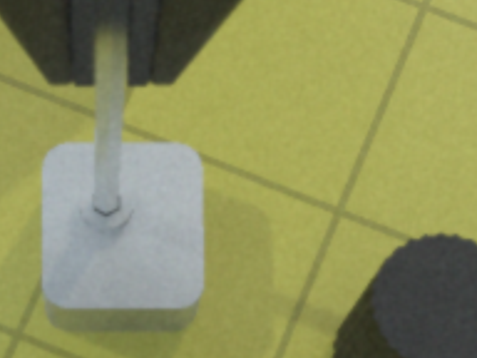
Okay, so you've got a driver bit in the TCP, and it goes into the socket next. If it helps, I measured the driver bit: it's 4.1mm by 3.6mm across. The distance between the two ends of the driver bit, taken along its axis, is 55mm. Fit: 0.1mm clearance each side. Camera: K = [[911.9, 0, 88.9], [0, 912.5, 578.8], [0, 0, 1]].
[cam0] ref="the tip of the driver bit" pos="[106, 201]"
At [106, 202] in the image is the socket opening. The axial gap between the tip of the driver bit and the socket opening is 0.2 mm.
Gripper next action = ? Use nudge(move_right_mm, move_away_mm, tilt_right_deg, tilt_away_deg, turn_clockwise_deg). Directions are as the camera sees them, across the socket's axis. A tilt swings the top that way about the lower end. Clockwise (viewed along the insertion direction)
nudge(0.0, 0.0, 0, 0, 0)
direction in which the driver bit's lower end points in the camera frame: [0.00, 0.12, 0.99]
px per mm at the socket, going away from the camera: 6.1
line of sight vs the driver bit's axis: 30°
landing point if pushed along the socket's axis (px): [106, 202]
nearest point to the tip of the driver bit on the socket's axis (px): [106, 201]
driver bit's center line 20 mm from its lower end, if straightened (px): [109, 120]
